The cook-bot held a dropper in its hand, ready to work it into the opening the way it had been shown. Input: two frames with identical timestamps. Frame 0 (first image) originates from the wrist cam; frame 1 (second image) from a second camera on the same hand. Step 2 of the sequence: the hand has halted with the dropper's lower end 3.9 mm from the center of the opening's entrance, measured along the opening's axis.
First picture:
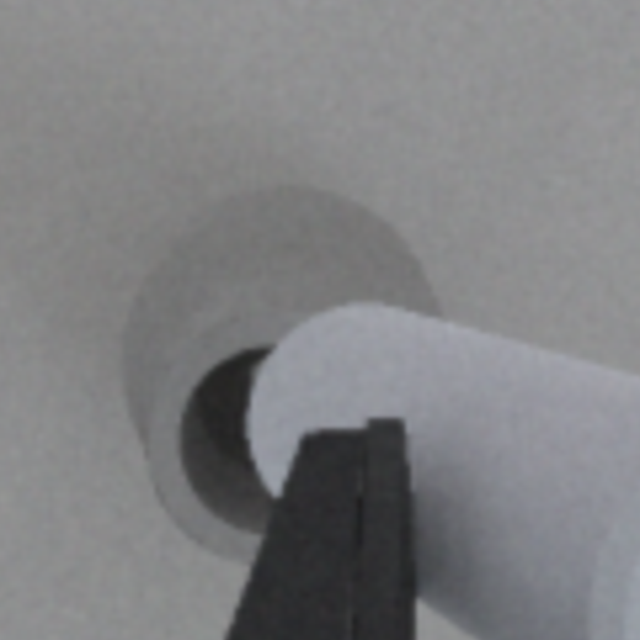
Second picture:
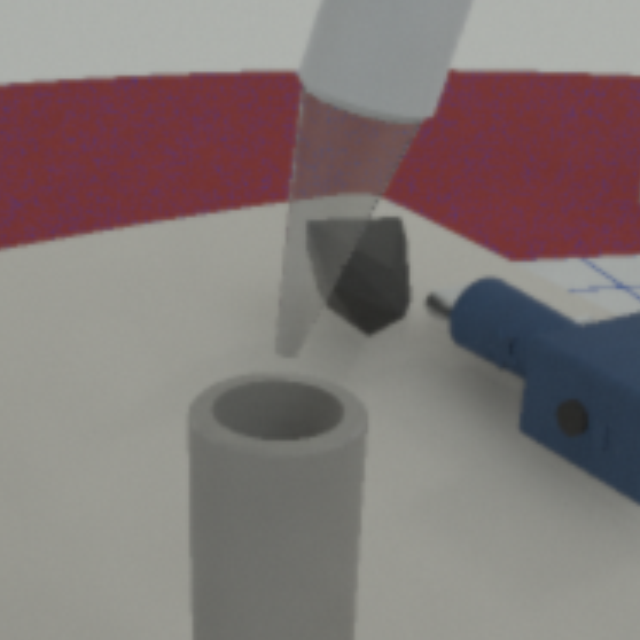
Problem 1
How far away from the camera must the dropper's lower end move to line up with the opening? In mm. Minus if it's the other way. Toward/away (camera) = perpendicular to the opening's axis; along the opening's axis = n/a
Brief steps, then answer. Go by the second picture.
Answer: Tip at [286, 353], opening at [278, 409]
Gap along the axis ≈ 3.9 mm
Pushed straight in, it lands at [284, 387]
Its miss has a component of 21.6 px away from the camera
Scale that way ≈ 4.36 px/mm
Offset = 21.6 / 4.36 = 5.0 mm
So: -5.0
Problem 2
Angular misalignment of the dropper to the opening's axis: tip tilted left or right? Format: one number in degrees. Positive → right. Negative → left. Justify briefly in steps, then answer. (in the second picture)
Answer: Tip at [286, 353]
30 mm back along its center line: [372, 72]
If it were straight, that would be at [305, 60]
The difference has a component of 68.1 px right
At about 10.74 px/mm, that's 68.1 / 10.74 = 6.3 mm
Its rear end leans asin(6.3 / 30) = 12° that way, so its tip points left
So: -12
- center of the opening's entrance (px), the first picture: [276, 441]
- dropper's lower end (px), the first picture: [270, 376]
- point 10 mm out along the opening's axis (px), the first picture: [274, 463]
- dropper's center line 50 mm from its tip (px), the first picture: [466, 468]
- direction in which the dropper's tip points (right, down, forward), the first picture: [-0.29, -0.10, 0.95]
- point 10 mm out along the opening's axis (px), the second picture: [282, 315]
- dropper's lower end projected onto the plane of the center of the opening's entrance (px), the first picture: [271, 369]
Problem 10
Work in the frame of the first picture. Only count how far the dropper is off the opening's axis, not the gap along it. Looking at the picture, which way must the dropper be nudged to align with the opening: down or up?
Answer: Down
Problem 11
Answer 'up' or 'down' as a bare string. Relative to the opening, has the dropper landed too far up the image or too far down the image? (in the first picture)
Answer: up
